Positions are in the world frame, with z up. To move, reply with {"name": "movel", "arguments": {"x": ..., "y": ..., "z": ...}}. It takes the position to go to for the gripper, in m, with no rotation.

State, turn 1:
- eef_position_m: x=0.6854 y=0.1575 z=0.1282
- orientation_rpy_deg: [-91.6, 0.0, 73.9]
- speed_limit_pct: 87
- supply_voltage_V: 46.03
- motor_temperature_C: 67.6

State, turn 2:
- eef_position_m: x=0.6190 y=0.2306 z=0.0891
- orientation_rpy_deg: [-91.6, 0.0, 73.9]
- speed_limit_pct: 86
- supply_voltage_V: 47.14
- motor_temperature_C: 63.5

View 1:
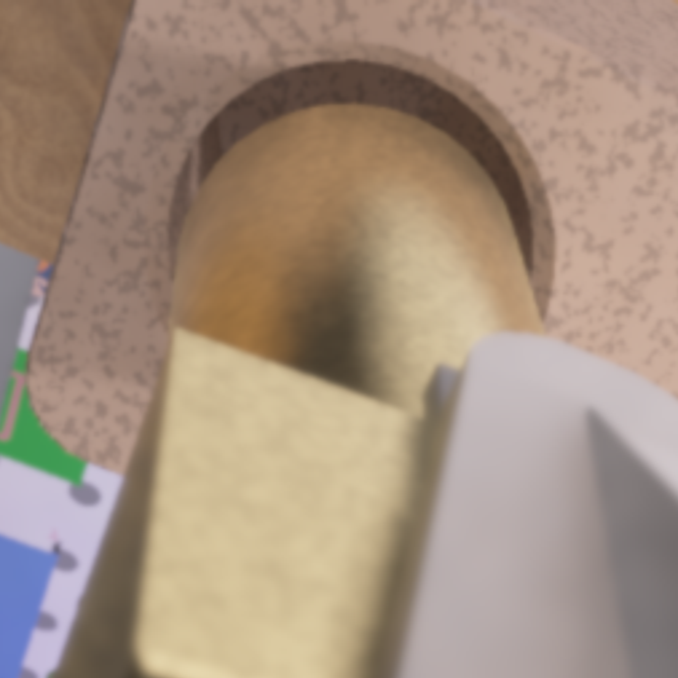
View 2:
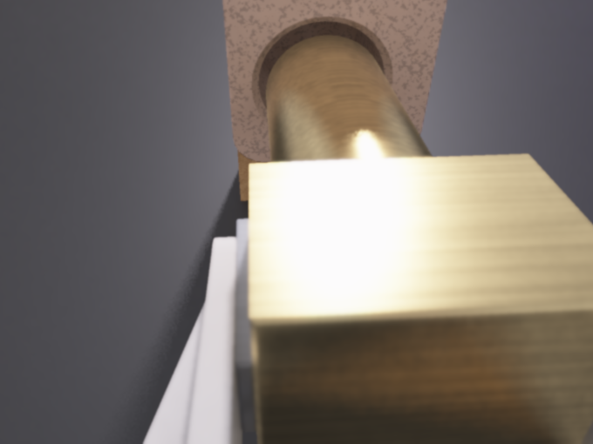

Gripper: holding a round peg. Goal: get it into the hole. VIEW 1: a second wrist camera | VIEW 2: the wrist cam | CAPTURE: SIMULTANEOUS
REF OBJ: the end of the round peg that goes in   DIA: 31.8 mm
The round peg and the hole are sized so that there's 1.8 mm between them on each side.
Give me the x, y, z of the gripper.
x=0.6190 y=0.2306 z=0.0891
